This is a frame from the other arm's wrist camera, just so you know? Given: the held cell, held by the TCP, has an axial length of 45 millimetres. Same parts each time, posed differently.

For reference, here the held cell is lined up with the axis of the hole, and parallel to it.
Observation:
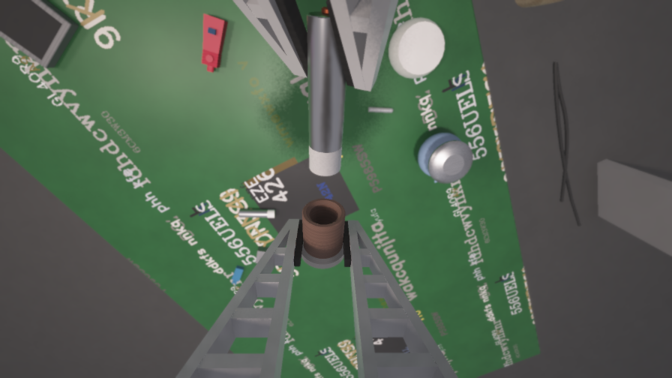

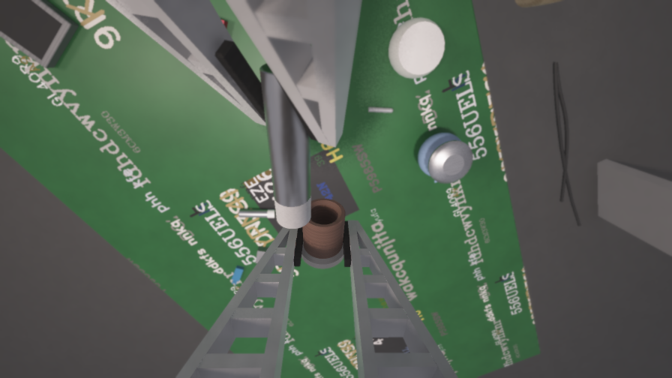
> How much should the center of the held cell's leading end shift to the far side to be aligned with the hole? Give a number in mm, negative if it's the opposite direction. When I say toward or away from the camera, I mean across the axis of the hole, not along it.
14.7
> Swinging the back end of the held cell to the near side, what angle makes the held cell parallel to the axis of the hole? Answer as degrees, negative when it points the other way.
0
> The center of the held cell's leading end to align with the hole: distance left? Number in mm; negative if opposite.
-10.3
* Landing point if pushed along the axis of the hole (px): (295, 242)
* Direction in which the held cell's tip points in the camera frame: [-0.06, 0.79, 0.61]
